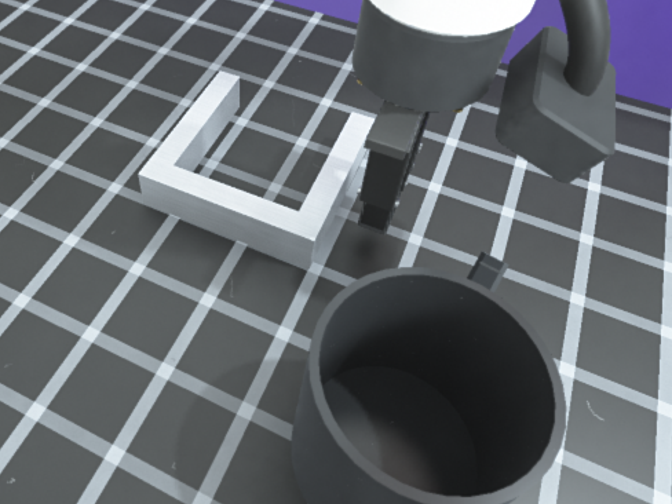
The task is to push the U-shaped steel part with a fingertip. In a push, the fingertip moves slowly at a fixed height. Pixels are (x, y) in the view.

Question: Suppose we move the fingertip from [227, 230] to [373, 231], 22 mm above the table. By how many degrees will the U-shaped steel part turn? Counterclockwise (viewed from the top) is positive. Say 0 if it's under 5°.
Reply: 15
